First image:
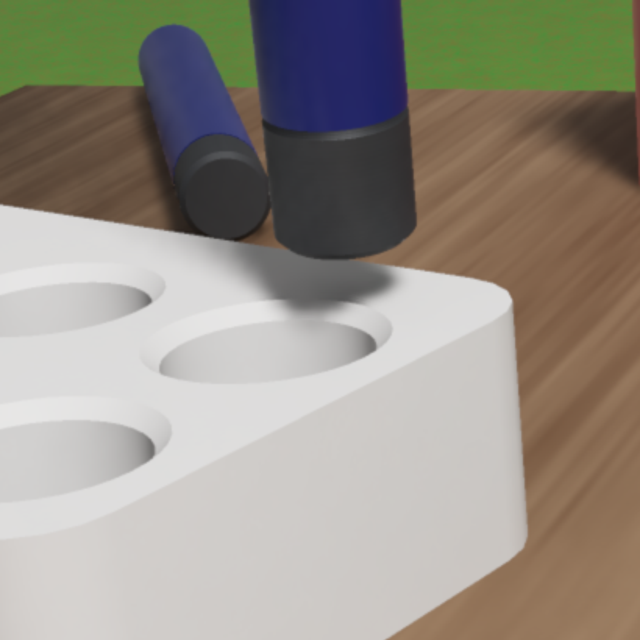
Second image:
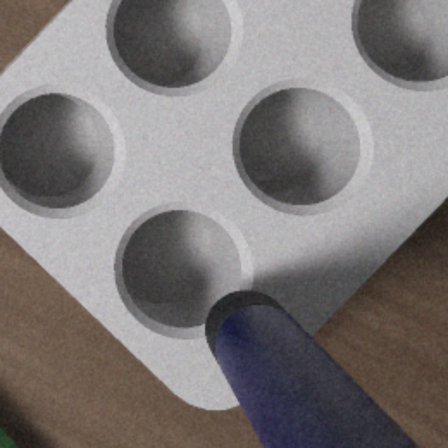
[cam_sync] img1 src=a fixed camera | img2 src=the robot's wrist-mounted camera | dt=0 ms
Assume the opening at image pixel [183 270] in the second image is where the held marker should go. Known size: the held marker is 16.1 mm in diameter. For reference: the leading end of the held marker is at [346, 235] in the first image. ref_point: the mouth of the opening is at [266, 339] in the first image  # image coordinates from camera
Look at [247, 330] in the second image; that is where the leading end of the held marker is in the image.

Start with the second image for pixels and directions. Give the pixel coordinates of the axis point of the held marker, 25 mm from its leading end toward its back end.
[272, 364]
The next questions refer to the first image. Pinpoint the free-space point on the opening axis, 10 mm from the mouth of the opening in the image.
[255, 250]
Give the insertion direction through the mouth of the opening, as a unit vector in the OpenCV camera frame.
[0.08, 0.90, 0.42]
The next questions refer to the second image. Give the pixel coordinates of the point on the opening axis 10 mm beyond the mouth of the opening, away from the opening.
[194, 279]
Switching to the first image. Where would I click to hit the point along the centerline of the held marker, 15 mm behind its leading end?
[334, 106]
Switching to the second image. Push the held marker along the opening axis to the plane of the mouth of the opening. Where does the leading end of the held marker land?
[236, 322]
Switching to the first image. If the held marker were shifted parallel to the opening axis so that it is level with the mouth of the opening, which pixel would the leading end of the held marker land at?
[352, 300]
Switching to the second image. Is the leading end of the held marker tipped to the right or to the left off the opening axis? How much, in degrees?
Right, 6 degrees
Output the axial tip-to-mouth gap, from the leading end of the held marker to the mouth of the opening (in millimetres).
7.7 mm
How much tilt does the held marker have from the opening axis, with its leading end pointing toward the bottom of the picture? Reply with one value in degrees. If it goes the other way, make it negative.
0
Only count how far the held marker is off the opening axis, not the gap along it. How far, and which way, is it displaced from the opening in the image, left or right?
10.4 mm right
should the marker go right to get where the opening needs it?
no
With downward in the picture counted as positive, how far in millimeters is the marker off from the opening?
+10.2 mm
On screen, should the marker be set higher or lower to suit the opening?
higher
